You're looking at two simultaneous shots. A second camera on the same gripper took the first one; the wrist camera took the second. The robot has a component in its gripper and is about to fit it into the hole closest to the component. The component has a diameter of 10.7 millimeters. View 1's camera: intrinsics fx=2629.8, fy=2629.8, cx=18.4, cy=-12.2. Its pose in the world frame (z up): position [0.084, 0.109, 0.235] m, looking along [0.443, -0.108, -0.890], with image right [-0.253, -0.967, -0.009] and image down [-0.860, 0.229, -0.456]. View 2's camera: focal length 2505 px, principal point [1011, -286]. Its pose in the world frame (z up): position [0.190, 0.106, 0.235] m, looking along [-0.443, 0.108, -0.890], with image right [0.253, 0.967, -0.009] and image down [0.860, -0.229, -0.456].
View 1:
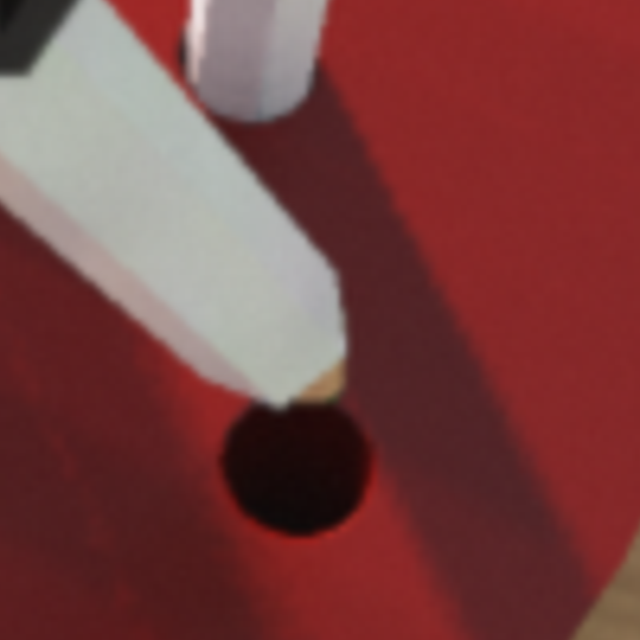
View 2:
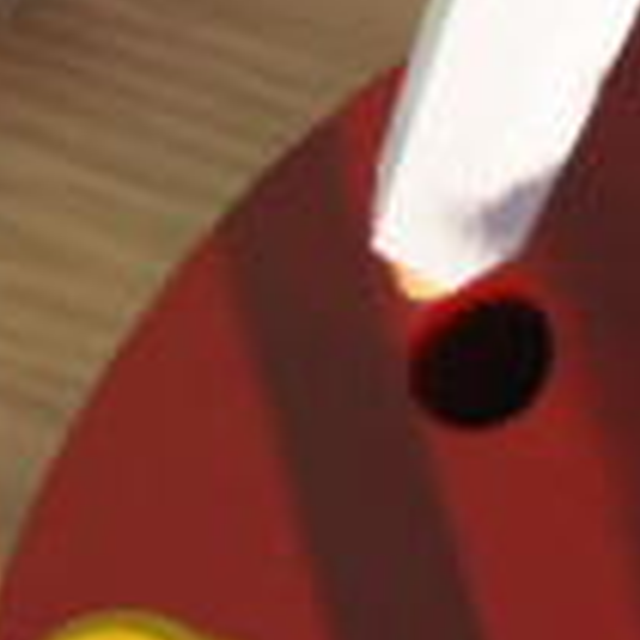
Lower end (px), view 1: [335, 391]
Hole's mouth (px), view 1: [297, 463]
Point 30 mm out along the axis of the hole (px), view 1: [336, 328]
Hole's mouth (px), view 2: [478, 353]
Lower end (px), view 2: [414, 296]
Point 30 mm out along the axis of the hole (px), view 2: [389, 250]
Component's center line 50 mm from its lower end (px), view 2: [525, 15]
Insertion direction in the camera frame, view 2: [0.01, 0.46, 0.89]
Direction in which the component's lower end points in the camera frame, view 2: [-0.31, 0.50, 0.81]
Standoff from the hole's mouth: 17.3 mm
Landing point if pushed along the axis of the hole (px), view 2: [463, 352]
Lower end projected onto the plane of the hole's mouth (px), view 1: [313, 464]
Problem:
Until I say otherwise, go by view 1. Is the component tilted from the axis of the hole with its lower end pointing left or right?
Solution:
Right
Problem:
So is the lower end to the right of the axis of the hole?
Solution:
Yes
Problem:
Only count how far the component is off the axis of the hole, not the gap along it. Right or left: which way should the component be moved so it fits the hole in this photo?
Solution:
left
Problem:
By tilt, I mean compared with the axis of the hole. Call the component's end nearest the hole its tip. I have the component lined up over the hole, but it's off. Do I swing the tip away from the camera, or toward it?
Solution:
Toward the camera.
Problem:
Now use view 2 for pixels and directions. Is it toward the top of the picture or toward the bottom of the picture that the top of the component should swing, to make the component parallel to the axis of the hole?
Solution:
Down
